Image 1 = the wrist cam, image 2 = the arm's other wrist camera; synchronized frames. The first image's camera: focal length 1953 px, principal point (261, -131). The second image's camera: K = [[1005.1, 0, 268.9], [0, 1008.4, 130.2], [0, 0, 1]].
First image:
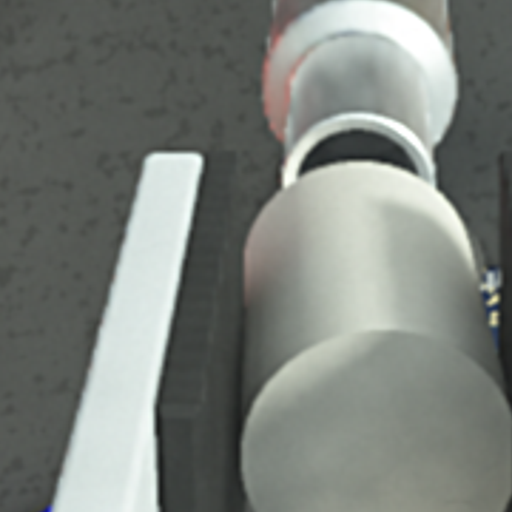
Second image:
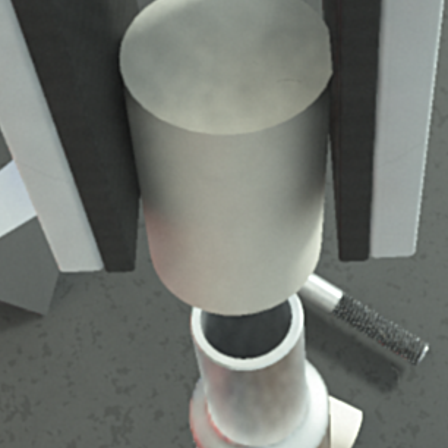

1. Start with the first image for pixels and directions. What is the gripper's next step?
Tilt the held cap's back end 3° left, pivoting on its leading end. Then push it straight on.
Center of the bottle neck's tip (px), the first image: (357, 187)
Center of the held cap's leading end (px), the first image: (357, 267)
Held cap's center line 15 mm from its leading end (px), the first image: (369, 372)
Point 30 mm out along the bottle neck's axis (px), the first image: (355, 379)
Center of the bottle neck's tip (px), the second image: (246, 317)
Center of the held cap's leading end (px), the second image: (235, 241)
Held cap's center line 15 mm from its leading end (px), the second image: (231, 138)
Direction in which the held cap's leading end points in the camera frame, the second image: [0.00, 0.64, 0.77]
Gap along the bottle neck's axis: 14.1 mm
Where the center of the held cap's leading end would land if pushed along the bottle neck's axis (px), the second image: (246, 316)
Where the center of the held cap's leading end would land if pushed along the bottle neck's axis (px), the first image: (357, 187)
